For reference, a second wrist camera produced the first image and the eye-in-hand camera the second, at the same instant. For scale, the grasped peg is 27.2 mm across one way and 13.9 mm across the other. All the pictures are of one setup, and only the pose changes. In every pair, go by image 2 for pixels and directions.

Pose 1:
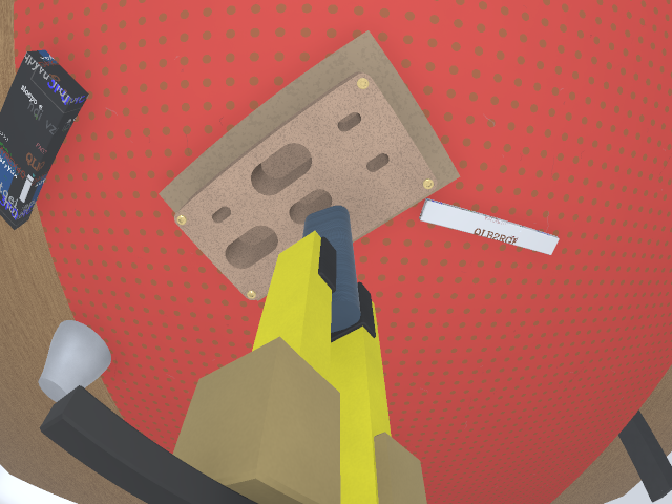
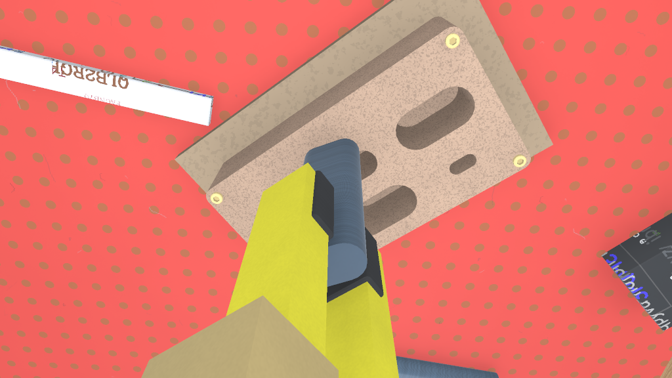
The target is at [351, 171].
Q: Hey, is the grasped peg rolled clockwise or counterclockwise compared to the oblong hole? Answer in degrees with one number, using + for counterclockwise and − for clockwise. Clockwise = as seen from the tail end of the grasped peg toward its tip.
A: -15
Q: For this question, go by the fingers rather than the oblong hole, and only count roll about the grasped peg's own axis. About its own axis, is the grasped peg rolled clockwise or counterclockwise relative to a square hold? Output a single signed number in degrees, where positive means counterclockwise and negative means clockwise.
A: -15
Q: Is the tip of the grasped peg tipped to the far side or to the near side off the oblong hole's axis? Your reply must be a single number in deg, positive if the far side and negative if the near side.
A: 1
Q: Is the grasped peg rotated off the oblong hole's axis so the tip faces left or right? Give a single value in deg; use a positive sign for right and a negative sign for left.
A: 1
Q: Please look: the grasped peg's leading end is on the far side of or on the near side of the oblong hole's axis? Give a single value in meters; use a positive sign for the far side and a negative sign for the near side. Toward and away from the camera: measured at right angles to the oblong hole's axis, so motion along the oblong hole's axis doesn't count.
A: -0.008

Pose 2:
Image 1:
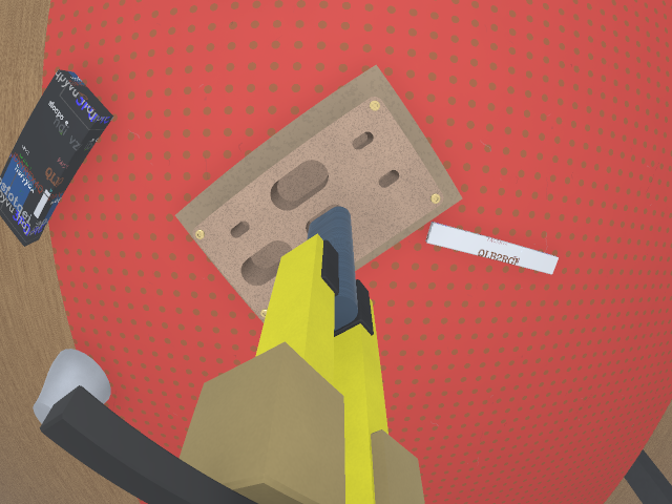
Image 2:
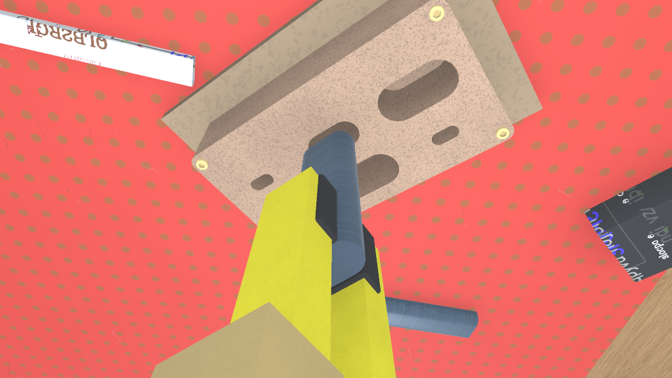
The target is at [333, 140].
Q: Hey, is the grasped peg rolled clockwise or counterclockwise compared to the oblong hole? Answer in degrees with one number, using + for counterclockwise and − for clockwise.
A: 0
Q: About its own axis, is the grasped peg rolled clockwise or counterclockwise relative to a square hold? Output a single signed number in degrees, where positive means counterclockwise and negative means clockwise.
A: 0
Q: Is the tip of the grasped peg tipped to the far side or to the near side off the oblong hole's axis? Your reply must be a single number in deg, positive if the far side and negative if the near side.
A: 10
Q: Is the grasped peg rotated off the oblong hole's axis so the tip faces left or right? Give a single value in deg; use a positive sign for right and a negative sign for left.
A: -1
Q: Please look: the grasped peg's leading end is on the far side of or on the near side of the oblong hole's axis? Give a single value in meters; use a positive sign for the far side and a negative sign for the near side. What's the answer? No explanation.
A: 0.001

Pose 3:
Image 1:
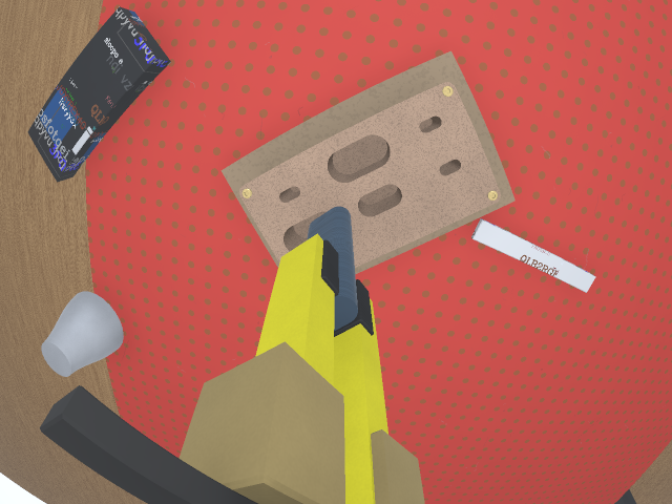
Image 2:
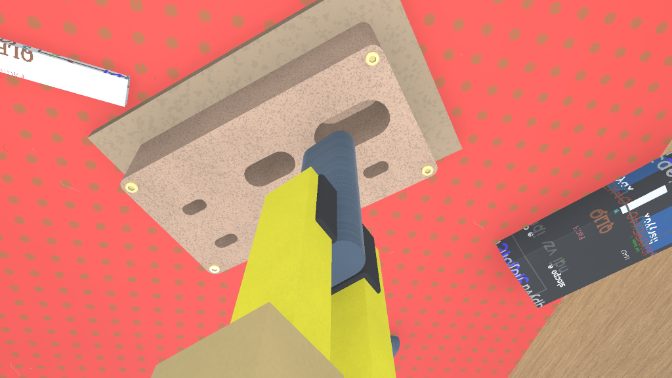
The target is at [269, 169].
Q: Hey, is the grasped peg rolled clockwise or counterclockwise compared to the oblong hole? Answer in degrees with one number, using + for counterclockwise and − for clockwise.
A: 7
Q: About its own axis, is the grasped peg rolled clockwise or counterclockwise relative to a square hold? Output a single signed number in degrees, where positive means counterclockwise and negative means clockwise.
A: 0
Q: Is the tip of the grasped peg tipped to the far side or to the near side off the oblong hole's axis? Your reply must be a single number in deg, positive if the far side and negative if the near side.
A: 7
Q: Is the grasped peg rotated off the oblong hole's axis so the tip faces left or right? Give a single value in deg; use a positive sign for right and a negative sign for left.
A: 5
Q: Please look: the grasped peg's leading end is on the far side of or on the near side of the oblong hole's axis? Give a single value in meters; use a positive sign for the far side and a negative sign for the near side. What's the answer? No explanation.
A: -0.014

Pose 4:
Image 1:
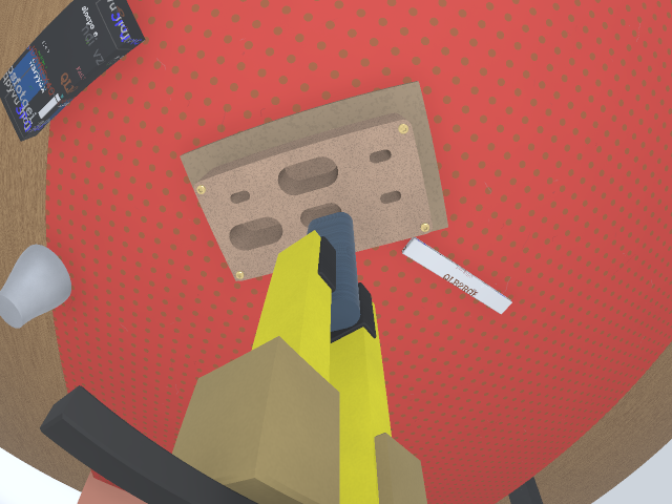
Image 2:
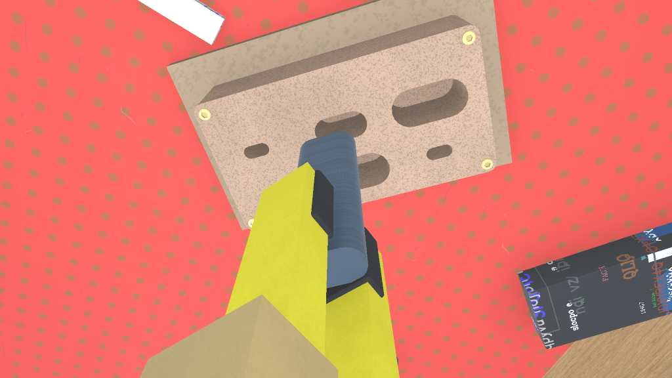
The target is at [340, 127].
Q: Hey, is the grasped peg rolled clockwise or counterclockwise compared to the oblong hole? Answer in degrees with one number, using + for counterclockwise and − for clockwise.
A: 1
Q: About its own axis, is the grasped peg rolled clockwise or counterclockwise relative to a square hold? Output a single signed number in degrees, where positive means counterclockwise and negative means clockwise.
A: -18
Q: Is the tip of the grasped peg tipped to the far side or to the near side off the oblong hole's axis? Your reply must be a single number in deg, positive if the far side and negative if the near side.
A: -1
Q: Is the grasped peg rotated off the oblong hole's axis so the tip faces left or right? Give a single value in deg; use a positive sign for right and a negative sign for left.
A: 0
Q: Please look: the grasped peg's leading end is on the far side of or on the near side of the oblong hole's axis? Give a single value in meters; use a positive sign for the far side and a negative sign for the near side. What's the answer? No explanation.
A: 0.003

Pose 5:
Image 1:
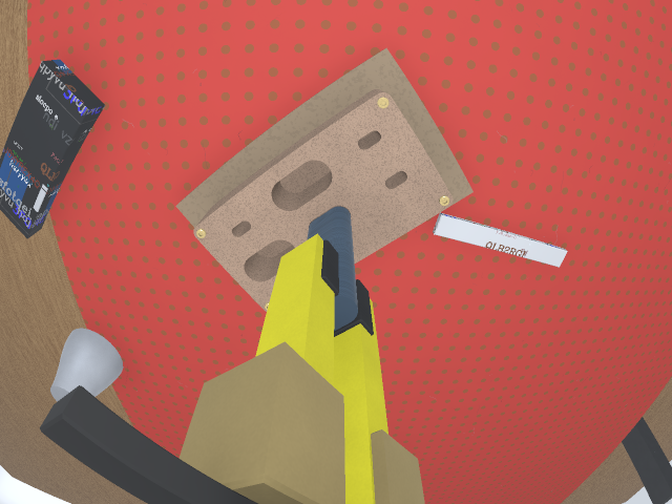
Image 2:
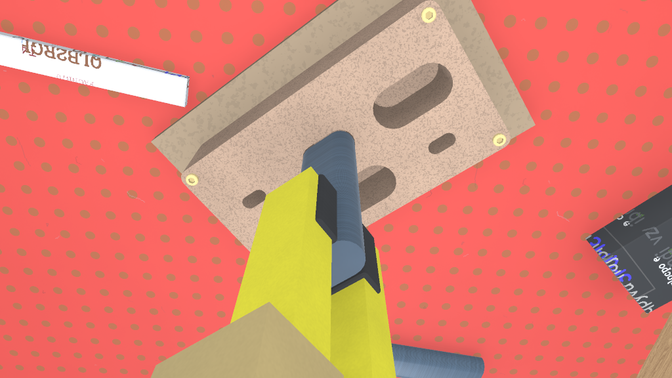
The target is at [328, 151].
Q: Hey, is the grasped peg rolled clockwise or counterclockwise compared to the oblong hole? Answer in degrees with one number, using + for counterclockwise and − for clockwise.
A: 0
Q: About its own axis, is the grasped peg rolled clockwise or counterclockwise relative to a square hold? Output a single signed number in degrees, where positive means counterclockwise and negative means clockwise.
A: 0
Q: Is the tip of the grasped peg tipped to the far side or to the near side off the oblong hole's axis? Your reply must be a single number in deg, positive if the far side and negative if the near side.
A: 0
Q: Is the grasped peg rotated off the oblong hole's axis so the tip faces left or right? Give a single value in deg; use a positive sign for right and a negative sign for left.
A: 0
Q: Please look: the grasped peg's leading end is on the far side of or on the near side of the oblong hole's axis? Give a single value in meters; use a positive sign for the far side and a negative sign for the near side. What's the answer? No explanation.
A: 0.000

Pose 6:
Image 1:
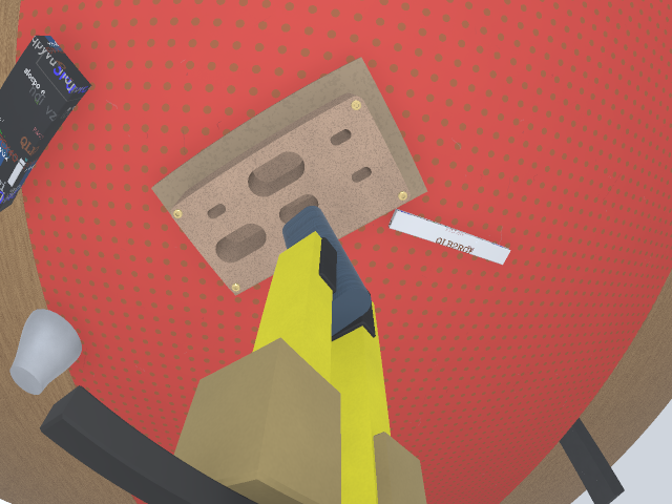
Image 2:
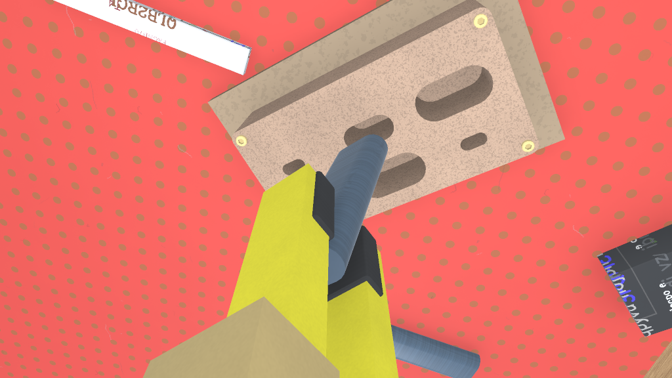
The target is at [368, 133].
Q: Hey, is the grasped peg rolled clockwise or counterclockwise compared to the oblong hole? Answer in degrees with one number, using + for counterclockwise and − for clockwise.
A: 8
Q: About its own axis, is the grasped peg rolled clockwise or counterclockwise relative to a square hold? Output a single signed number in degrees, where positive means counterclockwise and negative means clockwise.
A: 2
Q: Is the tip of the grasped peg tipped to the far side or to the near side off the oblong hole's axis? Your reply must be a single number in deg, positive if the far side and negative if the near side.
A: -1
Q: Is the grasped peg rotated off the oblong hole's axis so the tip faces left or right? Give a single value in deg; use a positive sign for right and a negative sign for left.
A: 7
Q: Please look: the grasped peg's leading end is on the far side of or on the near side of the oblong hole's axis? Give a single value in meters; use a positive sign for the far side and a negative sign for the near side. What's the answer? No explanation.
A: 0.001
